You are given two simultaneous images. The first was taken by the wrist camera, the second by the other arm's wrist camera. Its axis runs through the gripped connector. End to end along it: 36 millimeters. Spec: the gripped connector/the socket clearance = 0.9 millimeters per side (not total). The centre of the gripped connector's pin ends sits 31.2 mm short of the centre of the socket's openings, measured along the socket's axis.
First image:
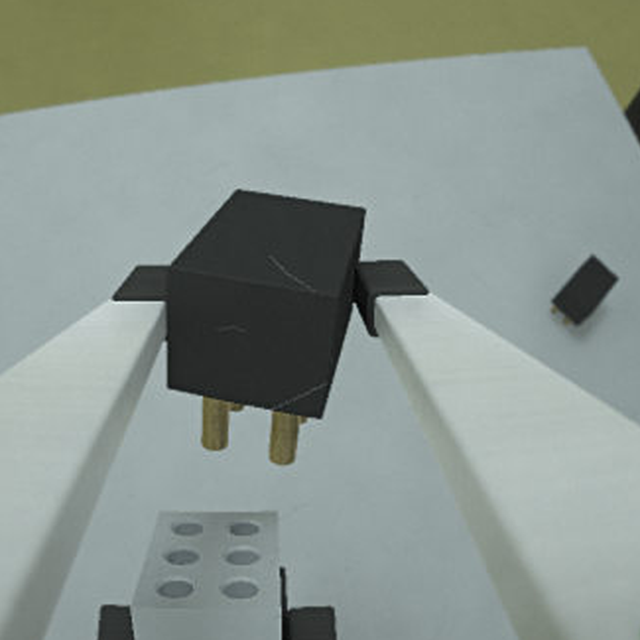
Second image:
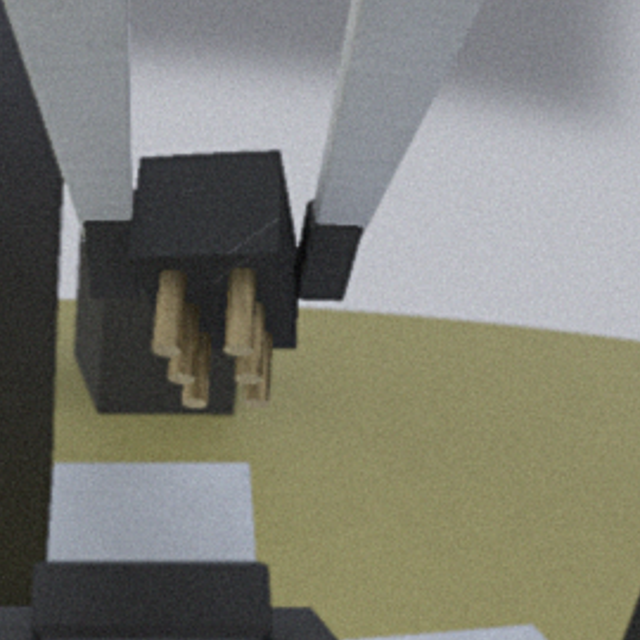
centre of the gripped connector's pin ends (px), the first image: x=264, y=410
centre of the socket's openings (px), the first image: x=212, y=555
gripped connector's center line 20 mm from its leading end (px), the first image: x=272, y=318
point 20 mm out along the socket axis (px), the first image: x=207, y=466
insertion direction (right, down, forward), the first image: [0.02, 1.00, 0.06]
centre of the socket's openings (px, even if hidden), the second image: x=151, y=532
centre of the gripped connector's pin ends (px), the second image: x=214, y=378
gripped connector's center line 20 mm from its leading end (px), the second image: x=221, y=279
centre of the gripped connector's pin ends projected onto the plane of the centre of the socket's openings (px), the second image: x=222, y=533
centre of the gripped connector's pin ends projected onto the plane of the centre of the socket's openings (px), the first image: x=268, y=553

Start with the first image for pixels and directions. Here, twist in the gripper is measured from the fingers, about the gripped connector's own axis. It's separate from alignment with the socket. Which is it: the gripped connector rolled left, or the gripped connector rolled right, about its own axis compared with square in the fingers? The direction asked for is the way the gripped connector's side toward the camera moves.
left

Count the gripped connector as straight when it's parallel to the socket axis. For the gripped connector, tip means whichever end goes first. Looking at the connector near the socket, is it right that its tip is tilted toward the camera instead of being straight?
No

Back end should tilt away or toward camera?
away

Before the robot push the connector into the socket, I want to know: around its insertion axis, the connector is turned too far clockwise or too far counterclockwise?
Too far clockwise

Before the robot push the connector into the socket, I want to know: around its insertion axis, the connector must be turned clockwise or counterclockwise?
Counterclockwise

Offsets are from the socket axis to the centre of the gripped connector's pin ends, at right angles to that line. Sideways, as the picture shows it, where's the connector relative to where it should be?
Too far right

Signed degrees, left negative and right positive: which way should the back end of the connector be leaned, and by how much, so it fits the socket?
-4°

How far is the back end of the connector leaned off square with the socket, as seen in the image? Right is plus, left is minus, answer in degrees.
4°

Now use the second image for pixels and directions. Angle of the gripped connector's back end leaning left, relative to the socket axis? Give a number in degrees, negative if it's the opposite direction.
-6
